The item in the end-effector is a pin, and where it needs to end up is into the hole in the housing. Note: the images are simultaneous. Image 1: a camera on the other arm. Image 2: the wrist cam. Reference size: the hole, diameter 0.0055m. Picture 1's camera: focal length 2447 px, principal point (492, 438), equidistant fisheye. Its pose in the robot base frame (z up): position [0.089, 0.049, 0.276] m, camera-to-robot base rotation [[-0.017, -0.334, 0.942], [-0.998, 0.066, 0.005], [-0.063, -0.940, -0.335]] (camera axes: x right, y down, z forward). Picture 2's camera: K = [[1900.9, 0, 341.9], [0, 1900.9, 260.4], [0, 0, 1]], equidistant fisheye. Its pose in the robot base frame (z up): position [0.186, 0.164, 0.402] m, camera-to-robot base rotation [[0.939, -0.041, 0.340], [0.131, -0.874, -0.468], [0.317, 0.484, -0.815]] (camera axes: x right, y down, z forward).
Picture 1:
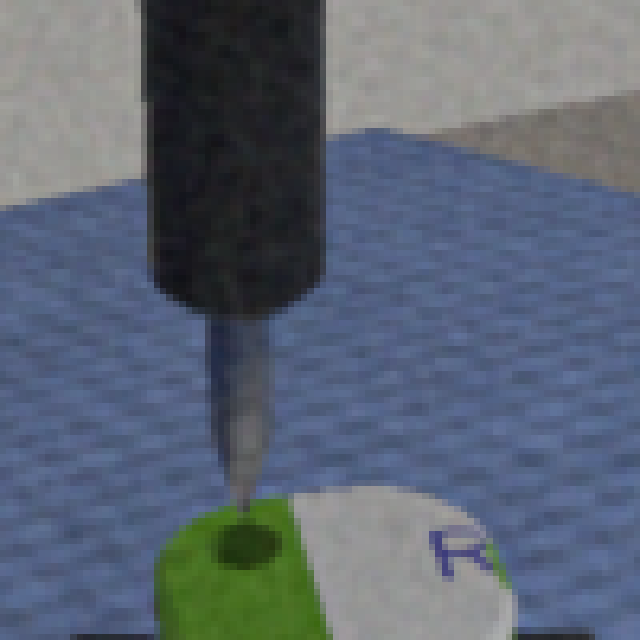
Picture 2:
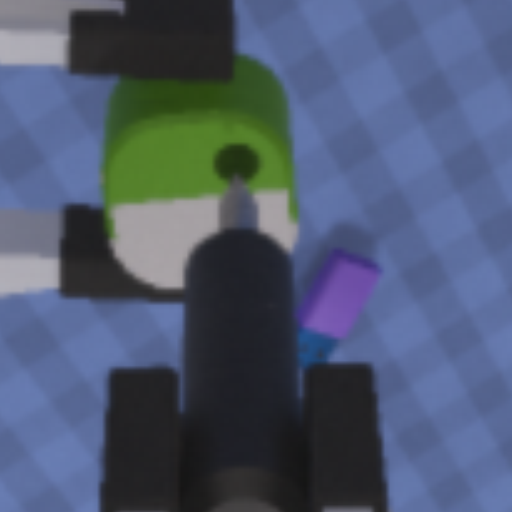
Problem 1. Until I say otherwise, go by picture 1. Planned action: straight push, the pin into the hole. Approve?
Yes. It's lined up and straight, so slide it straight in.

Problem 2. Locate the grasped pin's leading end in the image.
(243, 511)

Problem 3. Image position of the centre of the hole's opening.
(244, 545)

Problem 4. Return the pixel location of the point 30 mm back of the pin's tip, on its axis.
(235, 130)

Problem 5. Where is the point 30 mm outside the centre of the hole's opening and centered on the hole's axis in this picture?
(235, 171)

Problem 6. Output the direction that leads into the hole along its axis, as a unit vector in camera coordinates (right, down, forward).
[-0.04, 0.83, 0.56]

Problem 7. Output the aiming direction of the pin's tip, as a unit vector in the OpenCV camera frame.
[-0.04, 0.83, 0.56]

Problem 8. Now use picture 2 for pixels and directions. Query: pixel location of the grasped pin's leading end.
(237, 177)

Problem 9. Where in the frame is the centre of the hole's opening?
(237, 163)

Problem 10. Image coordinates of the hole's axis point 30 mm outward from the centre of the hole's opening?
(239, 313)

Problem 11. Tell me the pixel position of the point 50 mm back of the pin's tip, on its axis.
(242, 455)

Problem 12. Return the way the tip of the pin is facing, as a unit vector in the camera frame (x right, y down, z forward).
[-0.06, -0.56, 0.83]

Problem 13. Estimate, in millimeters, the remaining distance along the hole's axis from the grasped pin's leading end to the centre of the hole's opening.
3.0 mm

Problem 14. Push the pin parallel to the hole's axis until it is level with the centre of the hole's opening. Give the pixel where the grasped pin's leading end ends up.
(237, 163)

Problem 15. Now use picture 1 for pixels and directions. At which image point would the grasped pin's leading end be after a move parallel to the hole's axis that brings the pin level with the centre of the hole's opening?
(244, 545)
